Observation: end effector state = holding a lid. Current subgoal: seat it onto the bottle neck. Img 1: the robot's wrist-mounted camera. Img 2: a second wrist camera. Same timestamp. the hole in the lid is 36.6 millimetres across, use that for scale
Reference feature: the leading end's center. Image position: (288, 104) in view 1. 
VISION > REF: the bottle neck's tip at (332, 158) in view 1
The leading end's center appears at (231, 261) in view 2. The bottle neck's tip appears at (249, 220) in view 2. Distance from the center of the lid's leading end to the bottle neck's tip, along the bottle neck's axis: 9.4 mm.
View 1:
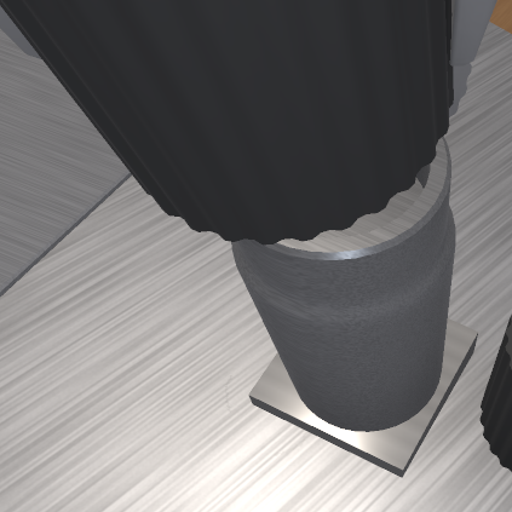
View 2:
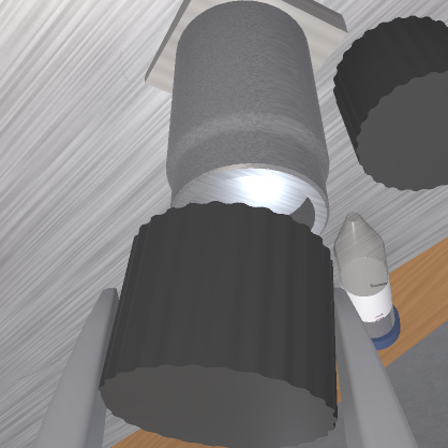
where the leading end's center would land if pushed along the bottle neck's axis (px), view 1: (303, 168)
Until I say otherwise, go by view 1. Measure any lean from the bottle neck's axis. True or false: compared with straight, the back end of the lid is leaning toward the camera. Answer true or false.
true
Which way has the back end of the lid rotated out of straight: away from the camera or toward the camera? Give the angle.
Toward the camera, 2°
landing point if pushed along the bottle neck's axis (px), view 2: (230, 225)
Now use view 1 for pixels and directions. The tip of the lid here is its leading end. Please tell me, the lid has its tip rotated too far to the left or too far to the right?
Too far to the right.
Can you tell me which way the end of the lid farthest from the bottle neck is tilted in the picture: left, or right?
Left
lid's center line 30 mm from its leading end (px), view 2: (216, 409)
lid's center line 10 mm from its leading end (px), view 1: (256, 16)
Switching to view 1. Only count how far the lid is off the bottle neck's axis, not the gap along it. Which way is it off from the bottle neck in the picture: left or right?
Left
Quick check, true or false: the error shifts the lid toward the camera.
True
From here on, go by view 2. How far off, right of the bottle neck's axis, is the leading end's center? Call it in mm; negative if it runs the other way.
-4.2
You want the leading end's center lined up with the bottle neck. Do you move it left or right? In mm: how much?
right, 4.2 mm
